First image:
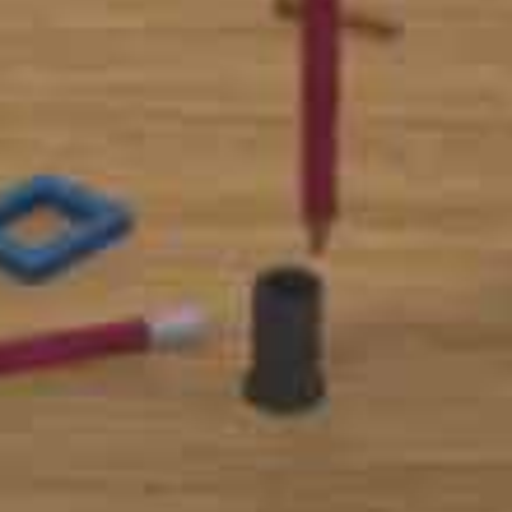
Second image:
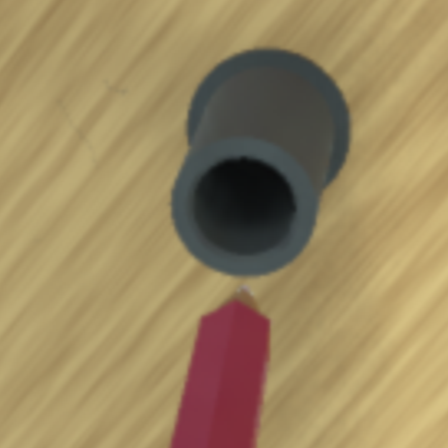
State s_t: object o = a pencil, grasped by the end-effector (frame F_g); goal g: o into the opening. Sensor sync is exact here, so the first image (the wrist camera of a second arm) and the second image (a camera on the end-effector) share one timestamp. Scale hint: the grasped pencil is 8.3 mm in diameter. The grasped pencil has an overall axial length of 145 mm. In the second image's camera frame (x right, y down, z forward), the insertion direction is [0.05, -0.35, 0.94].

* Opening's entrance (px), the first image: [288, 285]
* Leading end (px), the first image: [317, 266]
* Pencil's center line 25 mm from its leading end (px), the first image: [319, 168]
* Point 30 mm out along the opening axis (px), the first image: [291, 166]
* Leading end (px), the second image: [244, 288]
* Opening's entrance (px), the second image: [243, 208]
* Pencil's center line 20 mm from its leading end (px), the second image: [231, 359]
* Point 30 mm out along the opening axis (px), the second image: [210, 312]
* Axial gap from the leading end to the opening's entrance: 1.3 mm
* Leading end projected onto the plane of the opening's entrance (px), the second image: [246, 284]
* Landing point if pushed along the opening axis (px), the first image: [317, 271]
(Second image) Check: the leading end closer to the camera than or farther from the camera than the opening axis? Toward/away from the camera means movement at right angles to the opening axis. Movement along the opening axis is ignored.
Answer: Farther
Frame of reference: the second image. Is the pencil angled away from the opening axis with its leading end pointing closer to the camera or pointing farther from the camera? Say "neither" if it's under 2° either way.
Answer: neither
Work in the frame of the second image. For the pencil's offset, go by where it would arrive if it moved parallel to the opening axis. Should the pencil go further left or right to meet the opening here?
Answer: left
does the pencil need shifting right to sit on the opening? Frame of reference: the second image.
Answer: no
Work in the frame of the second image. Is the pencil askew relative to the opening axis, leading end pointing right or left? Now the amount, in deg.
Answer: 2° left
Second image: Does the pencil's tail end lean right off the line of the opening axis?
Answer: Yes
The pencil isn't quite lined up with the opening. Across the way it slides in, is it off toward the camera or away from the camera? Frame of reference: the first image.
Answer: away
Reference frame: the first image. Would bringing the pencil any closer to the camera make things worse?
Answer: No
